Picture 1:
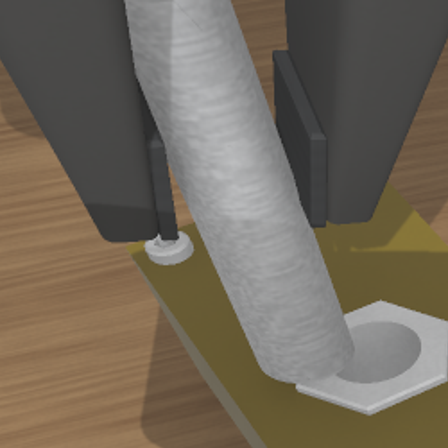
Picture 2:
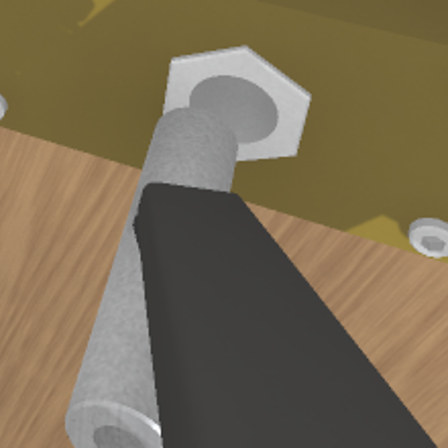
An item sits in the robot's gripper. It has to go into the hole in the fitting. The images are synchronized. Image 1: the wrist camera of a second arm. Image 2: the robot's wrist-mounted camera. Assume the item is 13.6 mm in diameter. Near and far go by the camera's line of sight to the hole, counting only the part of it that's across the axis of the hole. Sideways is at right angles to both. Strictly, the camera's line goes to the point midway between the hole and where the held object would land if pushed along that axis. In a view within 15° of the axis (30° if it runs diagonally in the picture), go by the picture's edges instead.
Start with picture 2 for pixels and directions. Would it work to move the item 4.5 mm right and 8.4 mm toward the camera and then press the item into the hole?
Not yet. Swing the item's tail end 3 degrees away from the camera, pivoting on its tip. Then make that move, and push it straight in.
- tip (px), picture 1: (306, 353)
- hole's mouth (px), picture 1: (373, 351)
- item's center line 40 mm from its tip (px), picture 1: (200, 90)
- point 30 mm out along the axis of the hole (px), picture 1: (297, 170)
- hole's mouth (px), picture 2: (232, 110)
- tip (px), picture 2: (195, 140)
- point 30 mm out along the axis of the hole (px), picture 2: (200, 261)
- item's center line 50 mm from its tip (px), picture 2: (126, 416)
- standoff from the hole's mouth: 0.5 mm
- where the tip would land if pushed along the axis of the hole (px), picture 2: (196, 138)
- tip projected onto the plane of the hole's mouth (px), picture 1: (308, 355)

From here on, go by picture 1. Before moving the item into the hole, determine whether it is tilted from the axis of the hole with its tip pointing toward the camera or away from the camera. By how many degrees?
0 degrees
